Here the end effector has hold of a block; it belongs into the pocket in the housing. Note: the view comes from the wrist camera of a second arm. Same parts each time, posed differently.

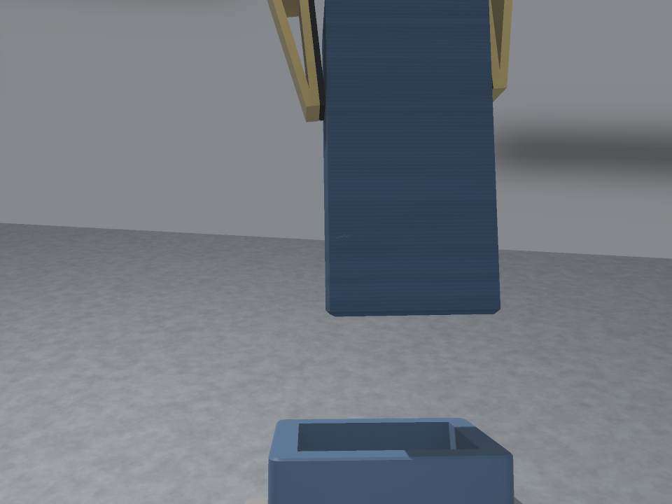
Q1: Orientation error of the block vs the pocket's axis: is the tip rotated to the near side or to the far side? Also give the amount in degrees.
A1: 0 degrees
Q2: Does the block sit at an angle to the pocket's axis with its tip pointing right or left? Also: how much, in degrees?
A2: right, 1 degree
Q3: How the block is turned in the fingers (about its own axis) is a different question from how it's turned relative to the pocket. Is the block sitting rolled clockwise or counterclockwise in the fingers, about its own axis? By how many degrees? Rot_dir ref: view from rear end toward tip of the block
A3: 0 degrees
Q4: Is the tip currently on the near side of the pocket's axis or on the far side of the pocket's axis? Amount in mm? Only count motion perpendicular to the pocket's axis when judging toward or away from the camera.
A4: far side, 2.8 mm
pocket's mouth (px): (381, 435)
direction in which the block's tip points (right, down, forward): [0.02, 1.00, -0.08]

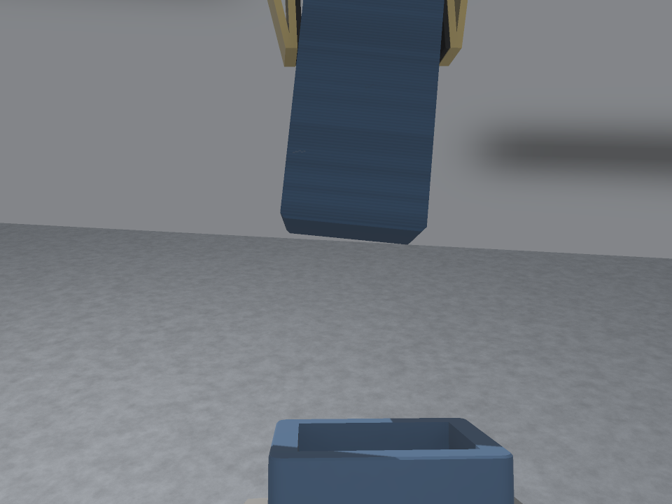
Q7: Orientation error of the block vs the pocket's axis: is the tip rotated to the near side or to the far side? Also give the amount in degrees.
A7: near side, 3 degrees
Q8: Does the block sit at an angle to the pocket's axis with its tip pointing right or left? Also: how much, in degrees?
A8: left, 5 degrees
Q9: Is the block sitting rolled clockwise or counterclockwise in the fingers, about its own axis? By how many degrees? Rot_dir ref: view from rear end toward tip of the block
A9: clockwise, 5 degrees
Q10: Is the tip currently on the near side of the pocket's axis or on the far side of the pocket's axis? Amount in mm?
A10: far side, 18.9 mm
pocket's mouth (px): (381, 435)
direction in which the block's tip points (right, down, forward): [-0.09, 0.99, -0.13]

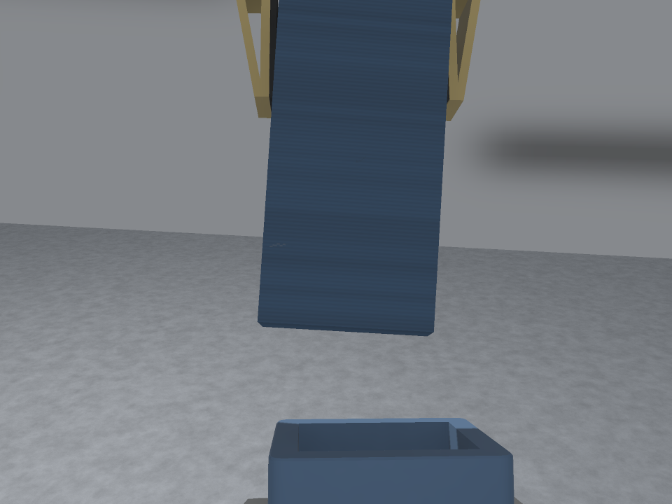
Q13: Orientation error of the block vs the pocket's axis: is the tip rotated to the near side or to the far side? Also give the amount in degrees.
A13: far side, 2 degrees
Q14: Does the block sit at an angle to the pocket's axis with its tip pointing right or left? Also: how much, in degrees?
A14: left, 4 degrees
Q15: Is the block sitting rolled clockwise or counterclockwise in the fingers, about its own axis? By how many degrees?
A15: 0 degrees
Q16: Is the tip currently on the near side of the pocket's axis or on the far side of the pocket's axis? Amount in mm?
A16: near side, 0.8 mm
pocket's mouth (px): (381, 435)
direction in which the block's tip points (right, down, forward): [-0.06, 1.00, -0.04]

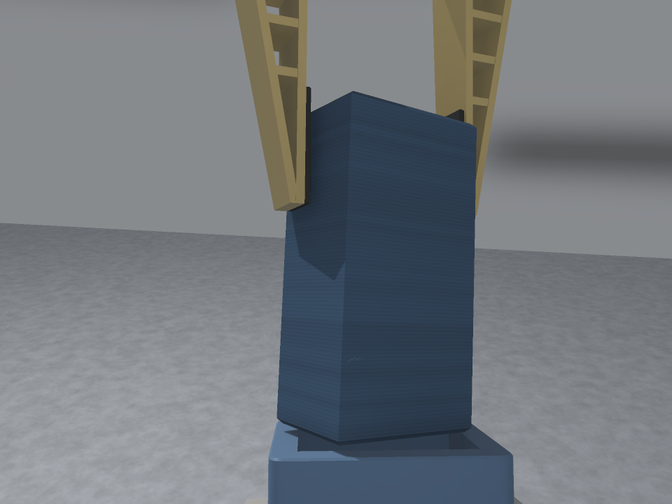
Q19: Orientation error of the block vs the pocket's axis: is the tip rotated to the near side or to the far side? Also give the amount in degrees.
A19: near side, 1 degree
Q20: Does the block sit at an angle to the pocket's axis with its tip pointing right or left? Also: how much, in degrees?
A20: left, 2 degrees
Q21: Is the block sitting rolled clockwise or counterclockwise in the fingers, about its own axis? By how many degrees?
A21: counterclockwise, 10 degrees
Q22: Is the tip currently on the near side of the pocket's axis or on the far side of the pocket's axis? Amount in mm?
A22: far side, 2.7 mm
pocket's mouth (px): (381, 435)
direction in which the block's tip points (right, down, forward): [-0.04, 0.99, -0.09]

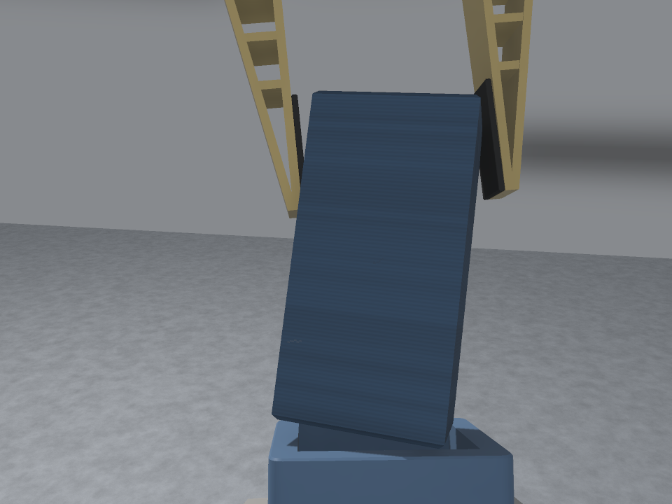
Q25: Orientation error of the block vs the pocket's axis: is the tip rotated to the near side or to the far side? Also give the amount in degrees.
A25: near side, 1 degree
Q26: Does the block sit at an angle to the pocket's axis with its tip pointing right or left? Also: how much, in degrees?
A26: left, 7 degrees
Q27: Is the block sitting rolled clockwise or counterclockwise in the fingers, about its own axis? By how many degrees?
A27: clockwise, 18 degrees
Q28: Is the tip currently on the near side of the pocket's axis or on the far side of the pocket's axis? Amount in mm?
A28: near side, 0.4 mm
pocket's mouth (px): (381, 435)
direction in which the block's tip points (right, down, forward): [-0.12, 0.99, -0.08]

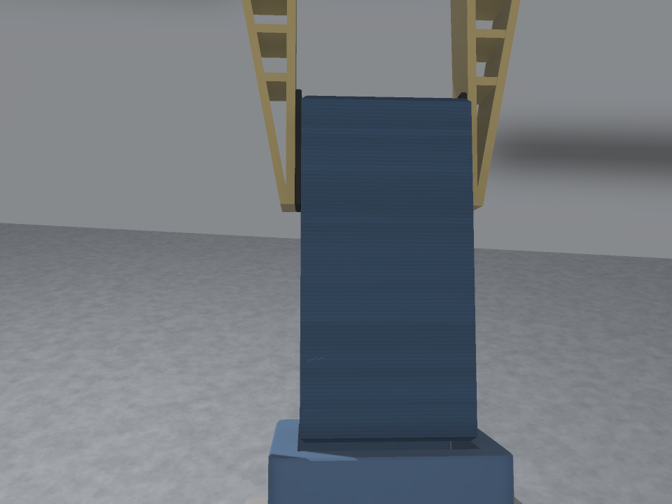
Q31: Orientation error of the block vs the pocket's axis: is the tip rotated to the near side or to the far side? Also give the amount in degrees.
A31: 0 degrees
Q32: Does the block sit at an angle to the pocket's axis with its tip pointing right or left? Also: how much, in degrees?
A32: 0 degrees
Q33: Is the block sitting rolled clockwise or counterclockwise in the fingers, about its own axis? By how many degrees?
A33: 0 degrees
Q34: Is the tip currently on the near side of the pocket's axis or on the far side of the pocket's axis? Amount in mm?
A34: 0.0 mm
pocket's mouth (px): (381, 435)
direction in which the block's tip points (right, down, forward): [0.00, 1.00, -0.08]

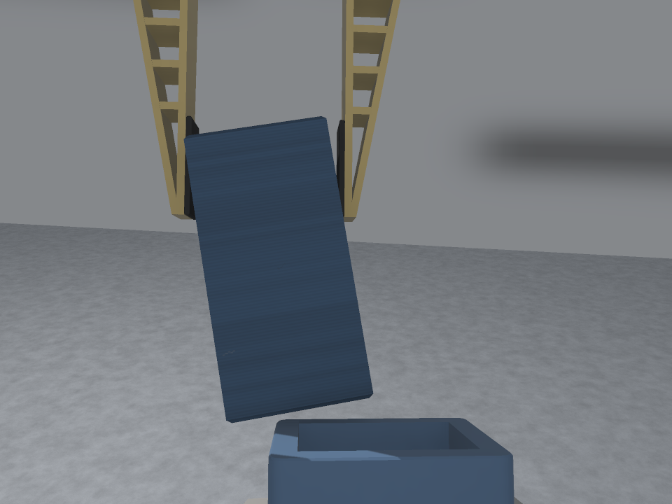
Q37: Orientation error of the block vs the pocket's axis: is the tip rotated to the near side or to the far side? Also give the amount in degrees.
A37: 0 degrees
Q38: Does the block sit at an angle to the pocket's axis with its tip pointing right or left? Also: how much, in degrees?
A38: right, 10 degrees
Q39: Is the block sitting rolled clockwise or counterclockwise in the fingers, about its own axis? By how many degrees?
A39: 0 degrees
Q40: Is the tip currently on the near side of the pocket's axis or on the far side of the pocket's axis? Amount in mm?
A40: far side, 21.2 mm
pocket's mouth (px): (381, 435)
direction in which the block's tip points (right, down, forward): [0.17, 0.98, -0.08]

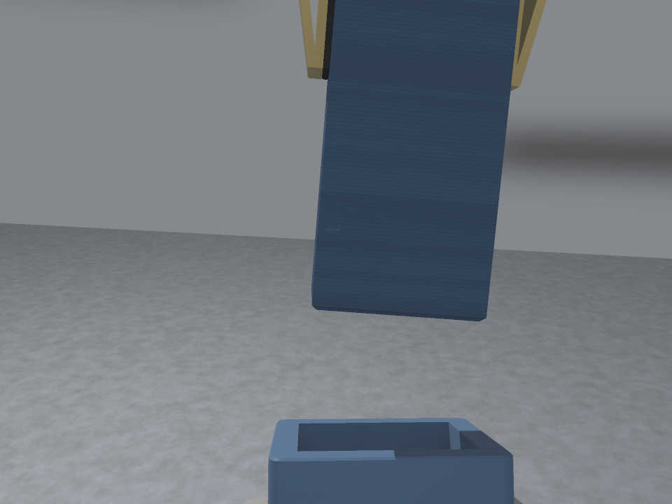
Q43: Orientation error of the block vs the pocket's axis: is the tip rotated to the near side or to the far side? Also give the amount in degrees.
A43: far side, 10 degrees
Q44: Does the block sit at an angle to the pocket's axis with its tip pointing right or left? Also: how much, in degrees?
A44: left, 5 degrees
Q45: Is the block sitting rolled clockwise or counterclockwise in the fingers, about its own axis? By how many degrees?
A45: 0 degrees
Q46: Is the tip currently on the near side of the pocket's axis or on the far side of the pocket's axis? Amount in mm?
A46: 0.0 mm
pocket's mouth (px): (381, 435)
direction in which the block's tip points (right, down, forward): [-0.08, 0.99, 0.09]
